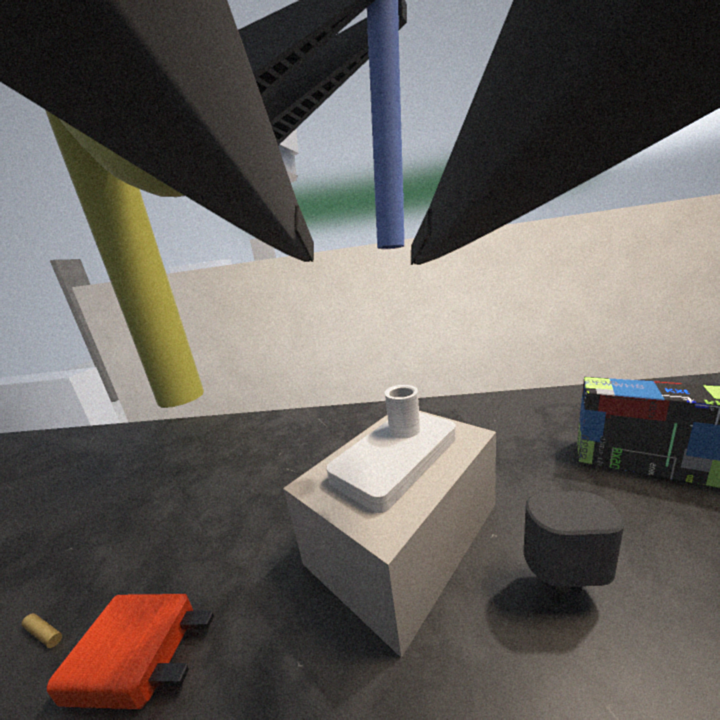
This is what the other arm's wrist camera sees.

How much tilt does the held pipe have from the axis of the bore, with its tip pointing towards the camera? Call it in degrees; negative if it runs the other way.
8
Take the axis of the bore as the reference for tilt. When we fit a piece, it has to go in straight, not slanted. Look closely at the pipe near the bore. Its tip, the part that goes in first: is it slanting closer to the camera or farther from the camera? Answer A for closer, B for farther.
A
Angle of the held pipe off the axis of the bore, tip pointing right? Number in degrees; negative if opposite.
-4
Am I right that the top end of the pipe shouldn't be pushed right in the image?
Yes
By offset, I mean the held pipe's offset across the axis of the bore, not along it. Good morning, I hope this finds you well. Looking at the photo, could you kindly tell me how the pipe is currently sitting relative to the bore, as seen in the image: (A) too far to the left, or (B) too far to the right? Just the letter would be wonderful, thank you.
B
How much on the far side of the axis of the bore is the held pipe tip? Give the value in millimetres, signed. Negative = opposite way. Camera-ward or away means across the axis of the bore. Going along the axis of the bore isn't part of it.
-2
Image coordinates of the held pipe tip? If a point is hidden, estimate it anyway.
[390, 247]
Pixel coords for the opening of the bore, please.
[400, 391]
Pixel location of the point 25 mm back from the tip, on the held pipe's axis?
[389, 194]
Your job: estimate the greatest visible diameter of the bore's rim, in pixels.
25 px
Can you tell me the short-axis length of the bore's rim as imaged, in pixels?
11 px
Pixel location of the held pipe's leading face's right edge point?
[404, 245]
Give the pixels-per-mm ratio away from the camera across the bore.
0.7
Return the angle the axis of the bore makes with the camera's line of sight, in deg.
65 degrees
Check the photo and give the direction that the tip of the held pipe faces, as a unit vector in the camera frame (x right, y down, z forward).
[0.06, 0.98, 0.18]
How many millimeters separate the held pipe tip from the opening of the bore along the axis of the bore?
82 mm
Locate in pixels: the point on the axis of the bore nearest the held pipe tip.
[386, 247]
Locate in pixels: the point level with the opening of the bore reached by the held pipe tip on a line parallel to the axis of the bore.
[404, 392]
